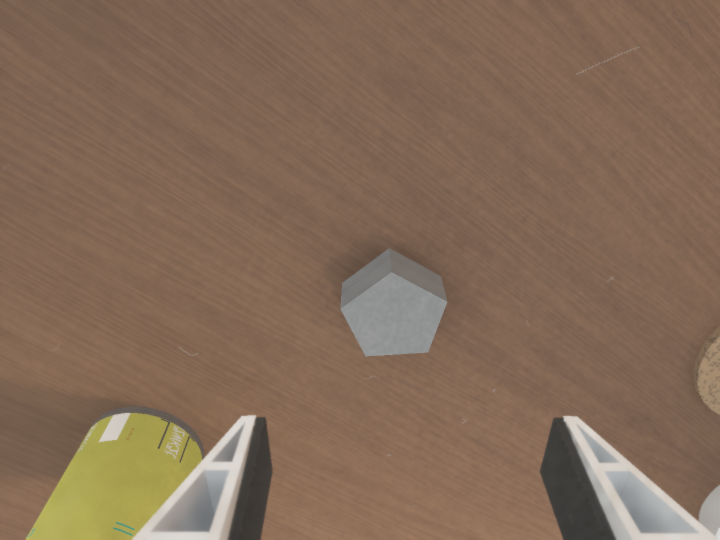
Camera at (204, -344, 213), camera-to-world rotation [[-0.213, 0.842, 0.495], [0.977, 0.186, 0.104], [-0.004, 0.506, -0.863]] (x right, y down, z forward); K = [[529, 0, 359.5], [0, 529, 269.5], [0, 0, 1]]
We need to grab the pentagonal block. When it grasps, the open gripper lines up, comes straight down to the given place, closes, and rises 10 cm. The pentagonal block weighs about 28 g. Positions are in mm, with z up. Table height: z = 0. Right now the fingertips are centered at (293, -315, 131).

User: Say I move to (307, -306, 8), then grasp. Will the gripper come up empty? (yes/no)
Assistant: yes

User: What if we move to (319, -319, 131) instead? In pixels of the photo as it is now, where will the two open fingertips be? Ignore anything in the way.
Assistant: (237, 514) and (486, 514)

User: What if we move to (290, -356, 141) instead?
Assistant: (50, 441) and (364, 442)

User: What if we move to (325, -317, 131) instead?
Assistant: (243, 531) and (486, 531)

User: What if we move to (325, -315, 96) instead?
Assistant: (273, 423) and (470, 424)

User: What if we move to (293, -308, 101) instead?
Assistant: (311, 359) and (535, 360)

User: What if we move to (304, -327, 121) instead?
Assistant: (218, 433) and (465, 433)
